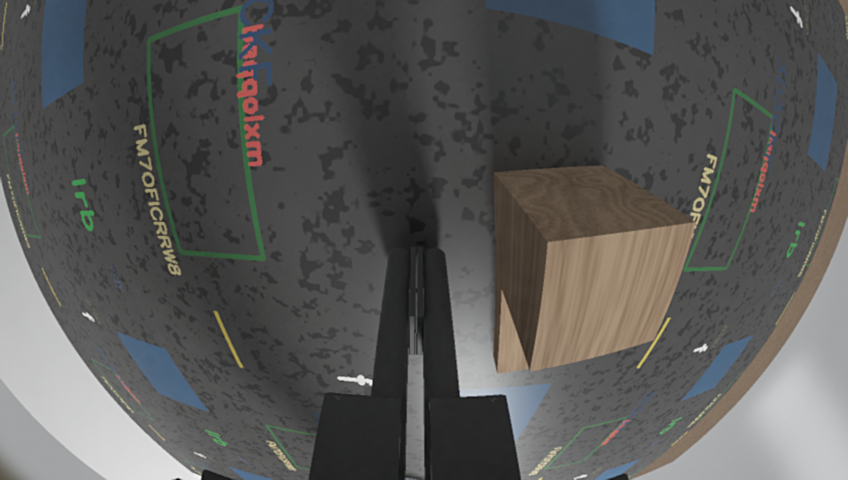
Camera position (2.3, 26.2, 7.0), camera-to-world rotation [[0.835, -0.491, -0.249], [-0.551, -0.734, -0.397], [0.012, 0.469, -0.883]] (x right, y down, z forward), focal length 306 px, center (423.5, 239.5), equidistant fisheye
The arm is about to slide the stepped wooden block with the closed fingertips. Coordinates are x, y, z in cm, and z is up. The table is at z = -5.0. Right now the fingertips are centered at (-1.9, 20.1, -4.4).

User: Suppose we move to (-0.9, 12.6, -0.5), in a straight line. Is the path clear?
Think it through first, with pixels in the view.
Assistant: Path of the gripper's tip: (416, 267) to (520, 406)
Height above the table: 0.6 cm to 4.5 cm
Nothing is in the way.
Answer: Yes
